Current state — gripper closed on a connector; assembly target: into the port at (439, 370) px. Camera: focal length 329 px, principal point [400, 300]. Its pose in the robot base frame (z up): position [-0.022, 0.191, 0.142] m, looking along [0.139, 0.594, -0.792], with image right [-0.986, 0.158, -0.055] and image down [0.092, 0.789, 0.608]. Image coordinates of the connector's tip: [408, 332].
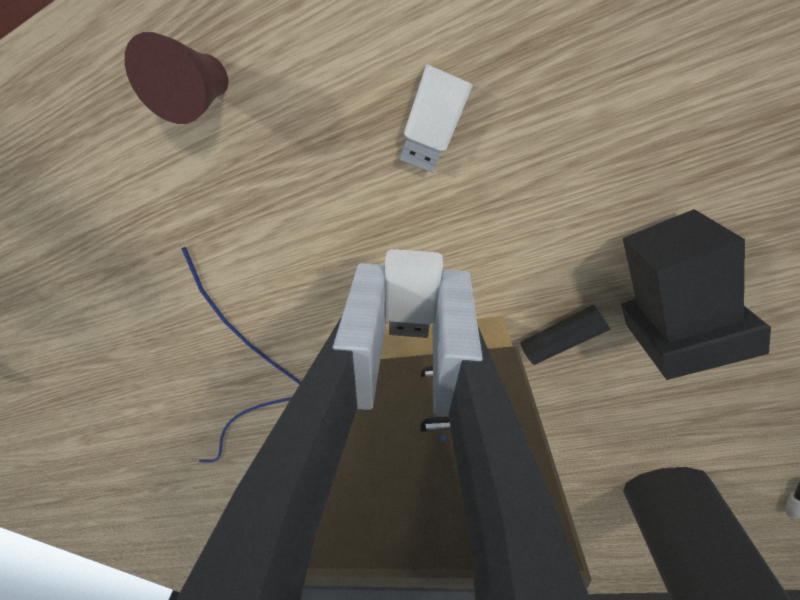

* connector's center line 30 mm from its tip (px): [413, 263]
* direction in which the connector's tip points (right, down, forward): [-0.04, 0.76, 0.65]
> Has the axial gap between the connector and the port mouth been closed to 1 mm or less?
no
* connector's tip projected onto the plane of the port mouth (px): [416, 365]
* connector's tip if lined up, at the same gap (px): [433, 336]
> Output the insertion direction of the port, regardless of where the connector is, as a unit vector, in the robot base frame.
[-0.04, 1.00, 0.00]
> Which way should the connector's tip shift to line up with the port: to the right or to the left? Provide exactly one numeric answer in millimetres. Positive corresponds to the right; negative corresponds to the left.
8.2
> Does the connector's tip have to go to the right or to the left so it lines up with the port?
right
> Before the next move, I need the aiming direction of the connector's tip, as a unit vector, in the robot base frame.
[0.20, 0.98, -0.05]
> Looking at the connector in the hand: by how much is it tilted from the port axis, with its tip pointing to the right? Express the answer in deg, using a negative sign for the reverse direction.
-12.9
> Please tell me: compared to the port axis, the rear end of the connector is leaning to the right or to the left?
right
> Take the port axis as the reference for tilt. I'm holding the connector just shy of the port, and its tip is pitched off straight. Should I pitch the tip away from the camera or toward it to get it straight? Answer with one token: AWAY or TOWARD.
TOWARD
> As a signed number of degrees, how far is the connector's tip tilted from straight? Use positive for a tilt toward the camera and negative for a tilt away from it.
-5.1°
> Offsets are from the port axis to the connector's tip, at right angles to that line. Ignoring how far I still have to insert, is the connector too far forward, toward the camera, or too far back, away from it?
It's too far back.
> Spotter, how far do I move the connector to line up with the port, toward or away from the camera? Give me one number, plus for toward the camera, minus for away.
+4.7 mm
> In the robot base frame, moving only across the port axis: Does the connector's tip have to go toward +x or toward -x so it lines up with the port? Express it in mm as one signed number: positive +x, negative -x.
-8.8
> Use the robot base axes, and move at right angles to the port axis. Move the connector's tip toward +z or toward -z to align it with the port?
+z
